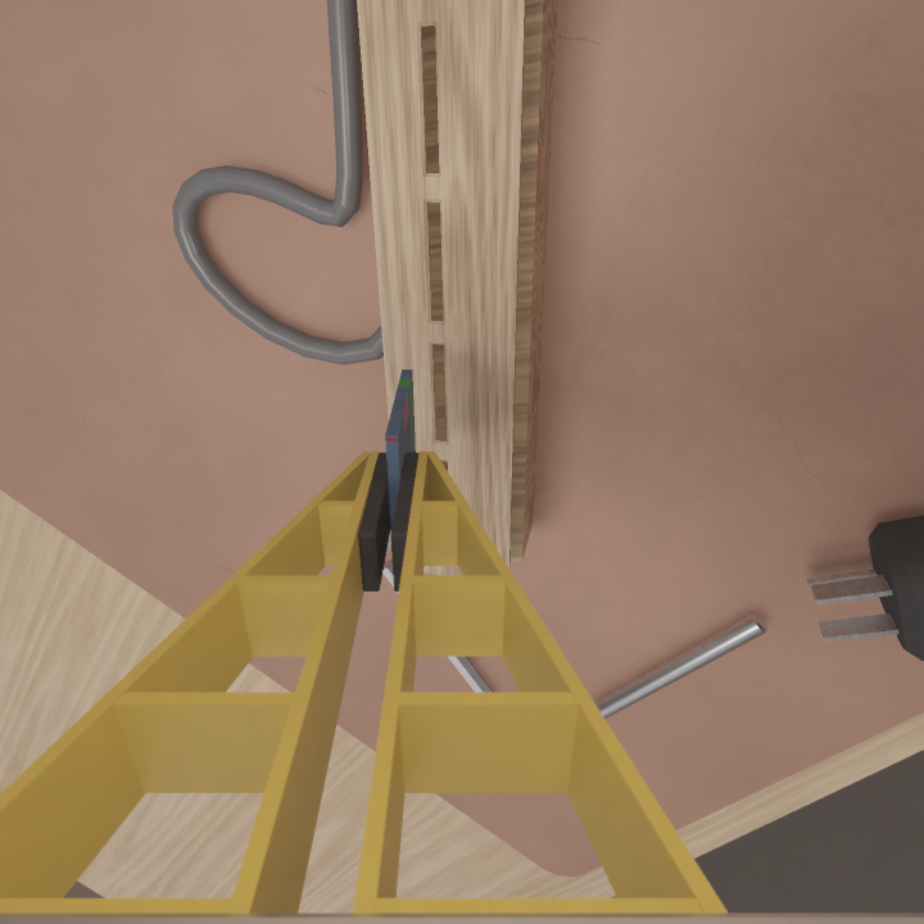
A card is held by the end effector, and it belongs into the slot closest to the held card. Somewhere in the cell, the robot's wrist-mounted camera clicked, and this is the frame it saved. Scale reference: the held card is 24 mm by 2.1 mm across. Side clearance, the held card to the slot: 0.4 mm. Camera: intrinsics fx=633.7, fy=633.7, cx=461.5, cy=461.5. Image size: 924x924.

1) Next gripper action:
Swing the card's back end 14° left, pivoting on its leading end. Shift the card 0.7 mm right and 1.4 mm down in the image. Then slide it straight in.
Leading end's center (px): (409, 423)
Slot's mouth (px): (439, 395)
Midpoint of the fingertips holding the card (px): (400, 477)
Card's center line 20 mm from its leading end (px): (401, 468)
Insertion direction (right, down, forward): [0.25, -0.46, 0.85]
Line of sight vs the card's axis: 24°
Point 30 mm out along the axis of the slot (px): (397, 452)
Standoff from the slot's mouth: 19.8 mm
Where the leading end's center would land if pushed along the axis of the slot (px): (436, 389)
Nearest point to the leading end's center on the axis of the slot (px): (413, 430)
